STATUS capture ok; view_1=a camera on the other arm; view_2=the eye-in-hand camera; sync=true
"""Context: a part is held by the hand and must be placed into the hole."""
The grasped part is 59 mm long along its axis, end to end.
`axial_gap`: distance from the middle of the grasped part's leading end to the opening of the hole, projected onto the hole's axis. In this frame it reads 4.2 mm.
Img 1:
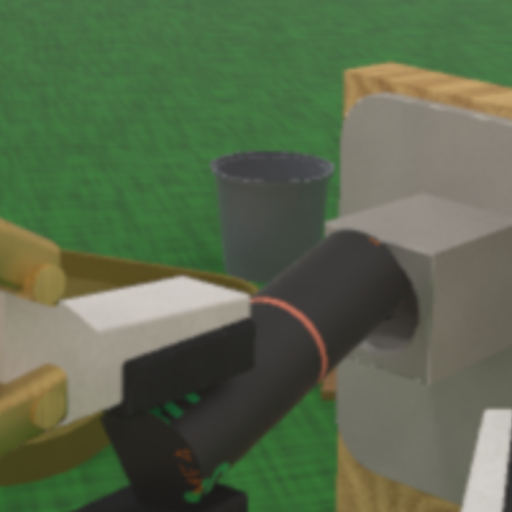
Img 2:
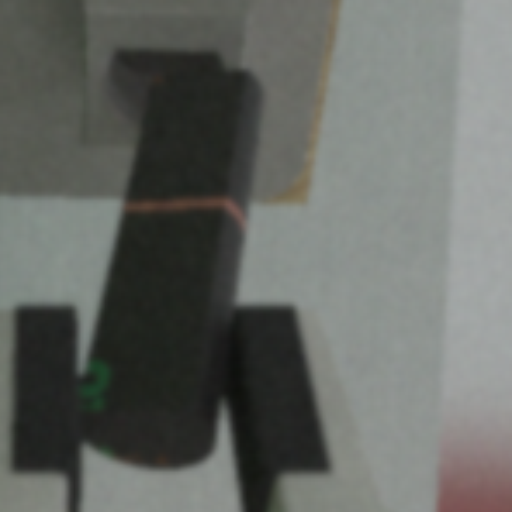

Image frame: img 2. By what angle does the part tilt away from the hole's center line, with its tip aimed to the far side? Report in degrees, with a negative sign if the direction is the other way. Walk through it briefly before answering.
Tip at (206, 97)
50 mm back along its center line: (155, 370)
If it were straight, that would be at (232, 321)
The difference has a component of 54.3 px to the far side
At about 6.07 px/mm, that's 54.3 / 6.07 = 8.9 mm
Its rear end leans asin(8.9 / 50) = 10° that way, so its tip points to the near side
Final answer: -10

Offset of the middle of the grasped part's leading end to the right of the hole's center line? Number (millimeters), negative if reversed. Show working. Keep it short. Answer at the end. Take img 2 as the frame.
Tip at (206, 97), hole at (162, 83)
Gap along the axis ≈ 4.2 mm
Pushed straight in, it lands at (205, 82)
Its miss has a component of 42.2 px right
Scale that way ≈ 6.57 px/mm
Offset = 42.2 / 6.57 = 6.4 mm
Final answer: 6.4

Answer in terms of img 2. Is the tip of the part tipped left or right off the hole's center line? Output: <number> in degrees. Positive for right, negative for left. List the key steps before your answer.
Tip at (206, 97)
50 mm back along its center line: (155, 370)
If it were straight, that would be at (232, 321)
The difference has a component of 81.4 px left
At about 8.45 px/mm, that's 81.4 / 8.45 = 9.6 mm
Its rear end leans asin(9.6 / 50) = 11° that way, so its tip points right
Final answer: 11

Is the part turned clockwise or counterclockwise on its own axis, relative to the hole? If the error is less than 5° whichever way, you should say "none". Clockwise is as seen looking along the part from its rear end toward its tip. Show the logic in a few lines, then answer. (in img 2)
Across its tip, its midline runs from (151, 101) to (263, 92)
Matched to the hole, that would run from (150, 89) to (264, 104)
So it's rolled about 17° counterclockwise
Final answer: Counterclockwise
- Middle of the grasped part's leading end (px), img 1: (359, 274)
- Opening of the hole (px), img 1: (375, 303)
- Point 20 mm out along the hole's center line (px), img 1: (295, 334)
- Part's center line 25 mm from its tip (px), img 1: (281, 343)
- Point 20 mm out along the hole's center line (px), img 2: (166, 156)
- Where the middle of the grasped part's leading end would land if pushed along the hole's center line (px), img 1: (375, 269)
